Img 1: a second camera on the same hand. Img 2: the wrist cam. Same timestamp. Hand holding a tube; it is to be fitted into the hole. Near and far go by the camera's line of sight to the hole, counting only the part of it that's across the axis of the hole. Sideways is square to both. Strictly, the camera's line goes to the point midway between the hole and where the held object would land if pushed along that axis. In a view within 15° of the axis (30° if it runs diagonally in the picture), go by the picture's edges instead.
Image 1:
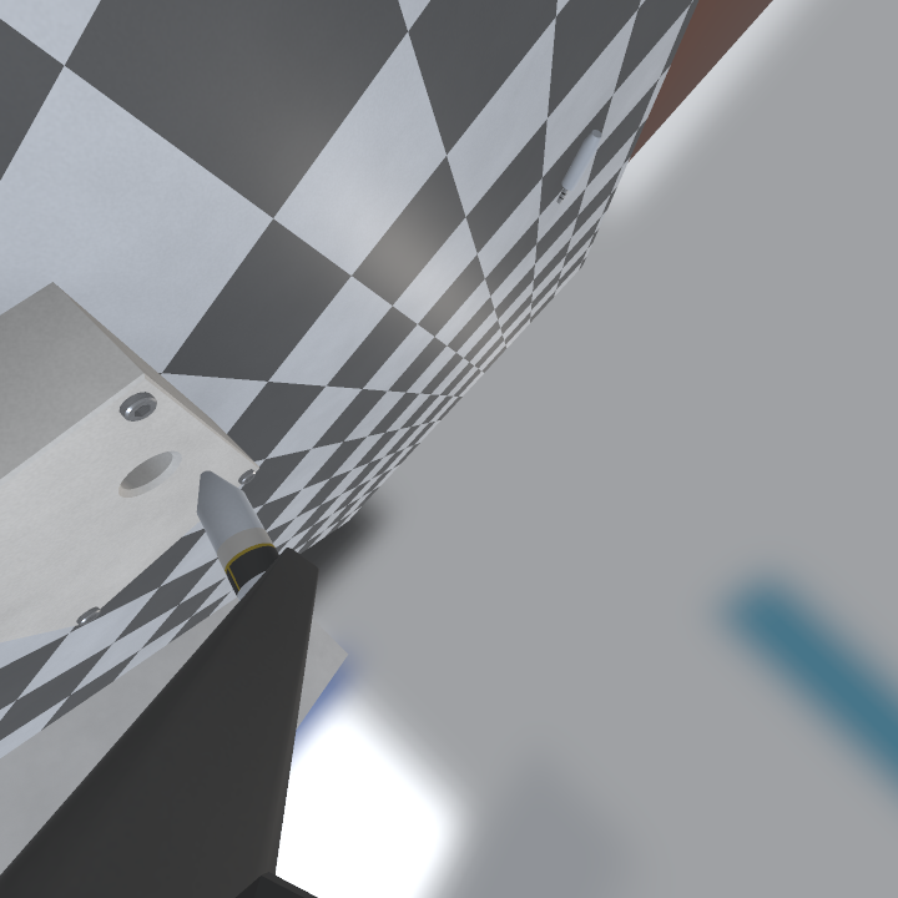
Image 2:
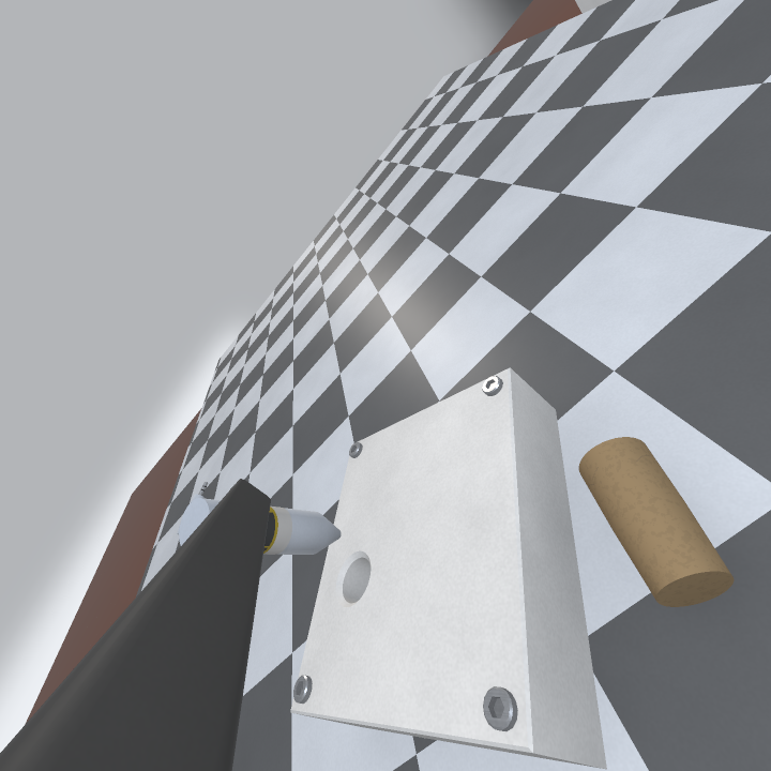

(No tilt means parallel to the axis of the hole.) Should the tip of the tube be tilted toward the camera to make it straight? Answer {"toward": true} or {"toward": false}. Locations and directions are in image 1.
{"toward": true}
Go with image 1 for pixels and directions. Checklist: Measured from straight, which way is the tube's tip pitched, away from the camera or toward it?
The tip is pitched 18° away from the camera.
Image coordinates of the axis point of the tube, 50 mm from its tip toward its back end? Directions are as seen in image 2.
[198, 525]
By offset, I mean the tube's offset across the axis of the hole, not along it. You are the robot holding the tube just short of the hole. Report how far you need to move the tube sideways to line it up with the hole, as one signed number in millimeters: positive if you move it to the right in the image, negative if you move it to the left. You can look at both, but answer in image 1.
-9.5 mm
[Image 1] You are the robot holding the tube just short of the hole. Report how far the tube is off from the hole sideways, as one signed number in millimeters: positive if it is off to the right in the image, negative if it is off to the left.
+9.5 mm
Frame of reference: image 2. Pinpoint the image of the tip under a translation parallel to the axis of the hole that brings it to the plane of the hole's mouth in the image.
[346, 538]
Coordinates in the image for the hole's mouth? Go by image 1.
[151, 474]
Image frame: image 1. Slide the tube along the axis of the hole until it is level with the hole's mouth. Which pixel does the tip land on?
[196, 464]
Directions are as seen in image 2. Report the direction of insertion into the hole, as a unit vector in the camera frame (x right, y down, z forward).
[0.72, 0.52, 0.46]
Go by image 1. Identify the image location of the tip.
[206, 474]
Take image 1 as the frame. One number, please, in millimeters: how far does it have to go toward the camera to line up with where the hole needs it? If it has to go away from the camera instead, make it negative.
+12.2 mm
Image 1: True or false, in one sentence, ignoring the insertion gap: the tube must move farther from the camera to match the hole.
False, it must not move farther from the camera.
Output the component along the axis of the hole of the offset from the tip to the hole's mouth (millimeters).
4.0 mm
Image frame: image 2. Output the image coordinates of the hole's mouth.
[352, 578]
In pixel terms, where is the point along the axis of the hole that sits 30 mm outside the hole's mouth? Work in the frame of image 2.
[269, 543]
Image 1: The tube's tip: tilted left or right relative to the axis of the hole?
right
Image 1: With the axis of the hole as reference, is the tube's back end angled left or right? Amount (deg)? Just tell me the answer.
left, 13 deg
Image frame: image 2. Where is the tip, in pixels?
[337, 534]
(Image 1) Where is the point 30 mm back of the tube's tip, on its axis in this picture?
[249, 557]
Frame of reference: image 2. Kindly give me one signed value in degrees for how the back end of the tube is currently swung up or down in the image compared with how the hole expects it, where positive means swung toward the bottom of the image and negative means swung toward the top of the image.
+14°
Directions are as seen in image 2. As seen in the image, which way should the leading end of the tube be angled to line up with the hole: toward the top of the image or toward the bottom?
bottom
